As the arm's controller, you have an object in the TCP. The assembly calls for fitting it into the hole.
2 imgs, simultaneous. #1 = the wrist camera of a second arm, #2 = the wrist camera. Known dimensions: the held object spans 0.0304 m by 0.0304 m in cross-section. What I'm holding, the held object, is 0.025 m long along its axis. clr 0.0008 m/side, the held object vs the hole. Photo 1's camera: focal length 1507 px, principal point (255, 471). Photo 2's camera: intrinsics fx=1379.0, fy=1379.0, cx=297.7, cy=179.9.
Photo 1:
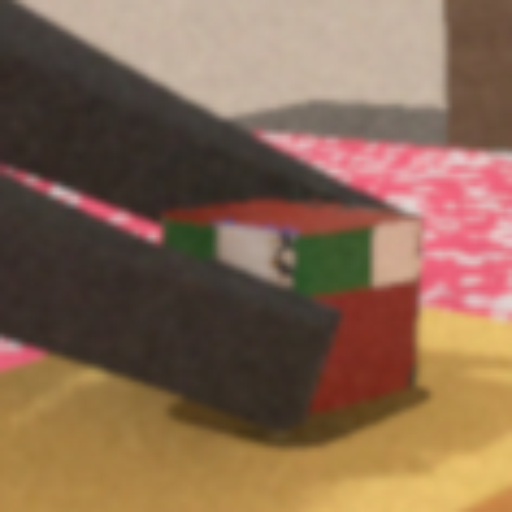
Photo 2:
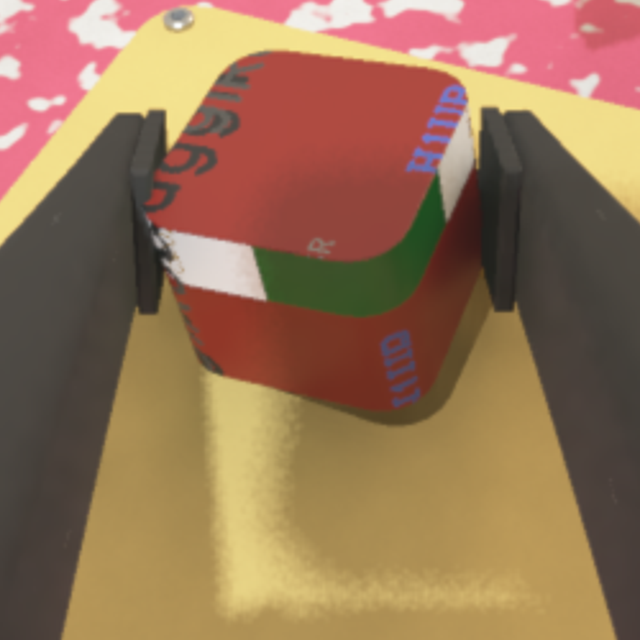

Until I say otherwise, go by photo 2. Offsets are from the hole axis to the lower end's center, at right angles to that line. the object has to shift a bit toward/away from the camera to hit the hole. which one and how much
away, 2 mm
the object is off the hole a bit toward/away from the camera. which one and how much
toward, 2 mm
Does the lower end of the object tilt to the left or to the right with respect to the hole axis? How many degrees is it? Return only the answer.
6.0 degrees right
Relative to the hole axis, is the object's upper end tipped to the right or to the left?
Left
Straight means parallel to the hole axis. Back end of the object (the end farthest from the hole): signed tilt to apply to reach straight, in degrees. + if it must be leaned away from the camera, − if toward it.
-2.8°
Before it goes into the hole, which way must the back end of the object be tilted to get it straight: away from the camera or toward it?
The back end must be tilted 2.8° toward the camera.
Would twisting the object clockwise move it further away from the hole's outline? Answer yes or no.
No
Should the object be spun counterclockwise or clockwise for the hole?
Clockwise
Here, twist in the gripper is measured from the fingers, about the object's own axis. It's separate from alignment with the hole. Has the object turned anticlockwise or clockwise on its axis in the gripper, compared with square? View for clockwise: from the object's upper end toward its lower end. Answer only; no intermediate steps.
Clockwise
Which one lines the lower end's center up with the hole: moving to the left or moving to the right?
Right
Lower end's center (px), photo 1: (290, 383)
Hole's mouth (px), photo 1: (297, 402)
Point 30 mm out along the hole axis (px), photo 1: (284, 201)
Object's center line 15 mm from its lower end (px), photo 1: (291, 282)
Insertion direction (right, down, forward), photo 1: [0.07, 0.93, 0.36]
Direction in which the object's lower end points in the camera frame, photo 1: [-0.01, 0.96, 0.28]
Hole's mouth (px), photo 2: (354, 297)
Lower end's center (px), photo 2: (341, 295)
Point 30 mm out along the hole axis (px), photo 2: (342, 121)
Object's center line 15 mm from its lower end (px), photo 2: (321, 208)
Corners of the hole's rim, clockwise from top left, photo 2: (292, 177), (521, 241), (430, 442), (179, 356)
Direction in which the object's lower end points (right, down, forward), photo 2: [0.18, 0.72, 0.68]
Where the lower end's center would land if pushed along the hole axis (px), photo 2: (342, 308)
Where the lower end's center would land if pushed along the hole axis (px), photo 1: (291, 398)
